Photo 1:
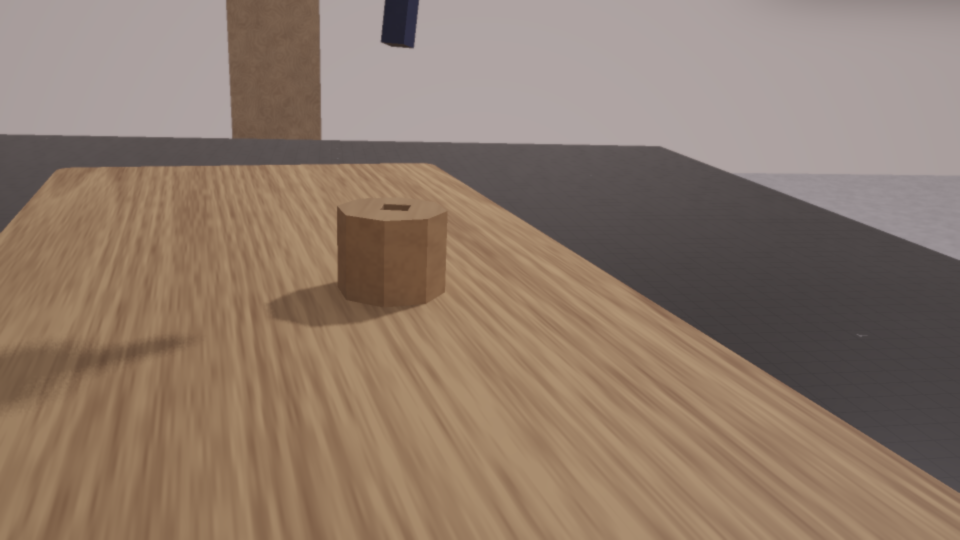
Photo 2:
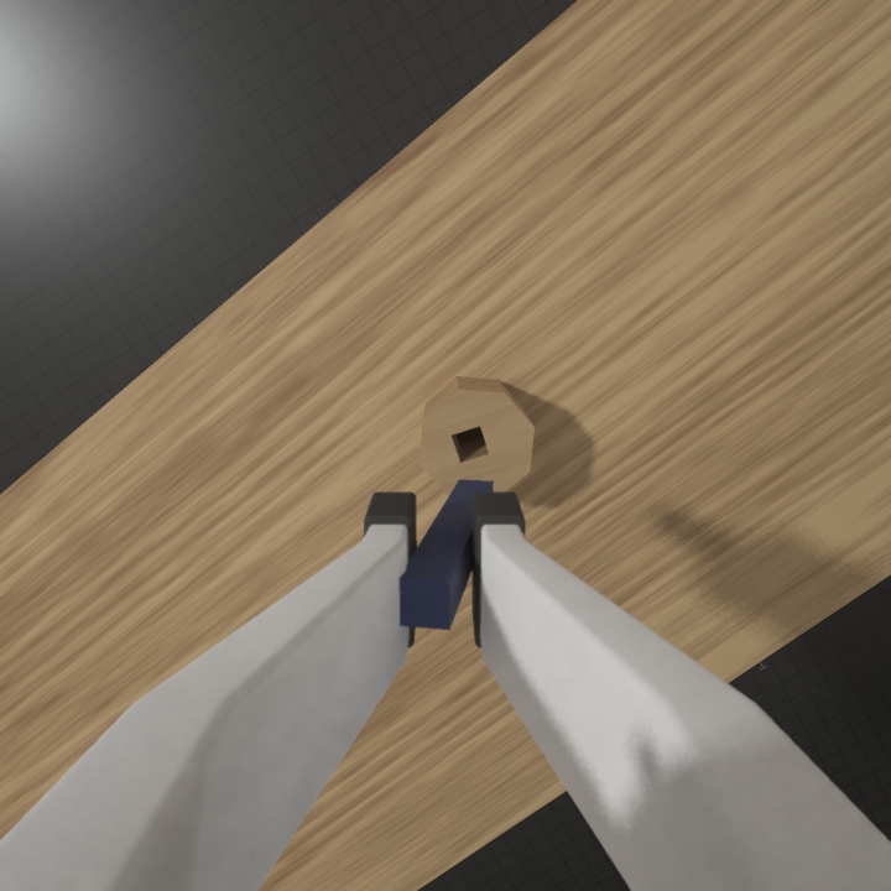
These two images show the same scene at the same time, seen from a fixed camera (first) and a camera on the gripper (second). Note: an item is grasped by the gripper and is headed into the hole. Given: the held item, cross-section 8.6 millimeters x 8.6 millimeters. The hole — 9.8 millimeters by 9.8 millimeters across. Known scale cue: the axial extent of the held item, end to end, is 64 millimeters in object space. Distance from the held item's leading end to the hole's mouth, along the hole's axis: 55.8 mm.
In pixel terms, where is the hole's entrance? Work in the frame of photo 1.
(395, 207)
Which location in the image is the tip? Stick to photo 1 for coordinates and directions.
(397, 45)
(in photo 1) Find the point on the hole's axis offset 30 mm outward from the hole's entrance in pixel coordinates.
(396, 122)
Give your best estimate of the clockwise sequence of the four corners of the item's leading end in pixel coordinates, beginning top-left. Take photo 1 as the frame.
(380, 42), (403, 44), (414, 48), (391, 46)
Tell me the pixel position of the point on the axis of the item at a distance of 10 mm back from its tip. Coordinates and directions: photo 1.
(400, 15)
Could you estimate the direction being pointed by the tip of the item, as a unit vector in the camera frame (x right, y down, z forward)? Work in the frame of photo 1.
[-0.12, 0.98, 0.13]
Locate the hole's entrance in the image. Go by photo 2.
(470, 444)
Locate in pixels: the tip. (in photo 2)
(476, 496)
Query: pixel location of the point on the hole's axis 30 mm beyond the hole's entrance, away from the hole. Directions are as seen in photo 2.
(474, 468)
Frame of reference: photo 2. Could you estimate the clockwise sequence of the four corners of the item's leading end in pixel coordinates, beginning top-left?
(459, 479), (493, 481), (492, 514), (459, 512)
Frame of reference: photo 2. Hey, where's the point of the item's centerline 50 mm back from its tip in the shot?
(439, 571)
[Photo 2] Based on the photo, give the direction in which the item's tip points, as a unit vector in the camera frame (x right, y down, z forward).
[0.18, -0.20, 0.96]
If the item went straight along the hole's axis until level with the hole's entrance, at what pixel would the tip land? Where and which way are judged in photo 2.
(468, 445)
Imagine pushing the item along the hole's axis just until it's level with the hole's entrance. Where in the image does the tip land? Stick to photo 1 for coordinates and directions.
(395, 206)
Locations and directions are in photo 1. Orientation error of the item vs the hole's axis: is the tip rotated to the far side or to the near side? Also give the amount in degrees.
near side, 9°
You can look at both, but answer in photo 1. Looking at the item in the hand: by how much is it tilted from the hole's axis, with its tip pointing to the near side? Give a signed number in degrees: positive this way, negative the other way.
9
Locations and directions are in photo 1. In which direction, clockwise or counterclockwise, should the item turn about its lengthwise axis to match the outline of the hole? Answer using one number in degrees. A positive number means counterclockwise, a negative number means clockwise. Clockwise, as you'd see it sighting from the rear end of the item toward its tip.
18
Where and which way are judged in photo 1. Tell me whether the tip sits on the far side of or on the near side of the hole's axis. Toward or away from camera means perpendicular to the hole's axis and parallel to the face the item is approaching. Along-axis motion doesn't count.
far side
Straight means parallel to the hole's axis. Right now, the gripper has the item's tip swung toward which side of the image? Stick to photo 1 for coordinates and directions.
Left
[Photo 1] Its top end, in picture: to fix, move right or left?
left
